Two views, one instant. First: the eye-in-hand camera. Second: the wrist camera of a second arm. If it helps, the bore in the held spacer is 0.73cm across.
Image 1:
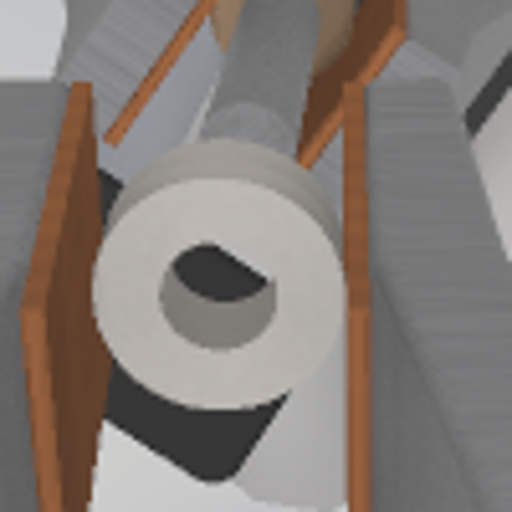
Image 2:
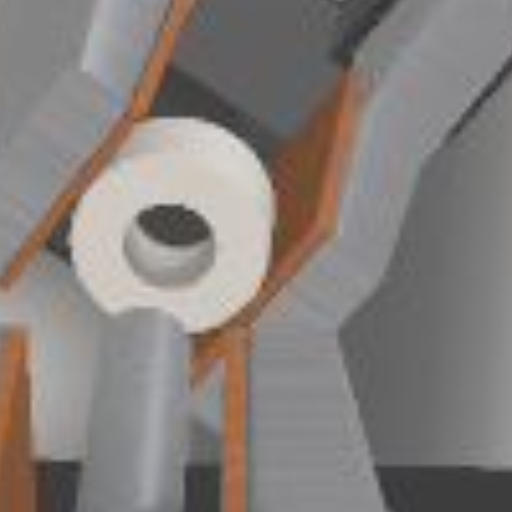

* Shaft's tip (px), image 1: (244, 155)
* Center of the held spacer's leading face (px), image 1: (224, 250)
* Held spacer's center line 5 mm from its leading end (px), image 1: (220, 280)
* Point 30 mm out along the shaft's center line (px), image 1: (201, 319)
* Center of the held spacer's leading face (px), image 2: (169, 246)
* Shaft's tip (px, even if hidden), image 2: (146, 340)
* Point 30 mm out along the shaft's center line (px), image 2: (162, 181)
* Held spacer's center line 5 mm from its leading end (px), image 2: (174, 220)
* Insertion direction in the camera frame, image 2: [0.00, 0.36, -0.93]
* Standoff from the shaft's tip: 10.0 mm
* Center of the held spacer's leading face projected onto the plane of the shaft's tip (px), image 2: (164, 304)
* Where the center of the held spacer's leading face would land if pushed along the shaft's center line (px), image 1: (237, 200)
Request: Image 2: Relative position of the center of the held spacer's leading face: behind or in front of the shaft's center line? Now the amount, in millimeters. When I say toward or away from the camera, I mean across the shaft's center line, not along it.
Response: 3.1 mm in front
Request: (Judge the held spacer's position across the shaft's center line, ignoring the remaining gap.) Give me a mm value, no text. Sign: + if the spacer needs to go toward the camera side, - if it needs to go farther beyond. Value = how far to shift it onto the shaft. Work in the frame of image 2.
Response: -3.1
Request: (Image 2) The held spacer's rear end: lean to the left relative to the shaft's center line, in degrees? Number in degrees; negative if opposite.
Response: -3
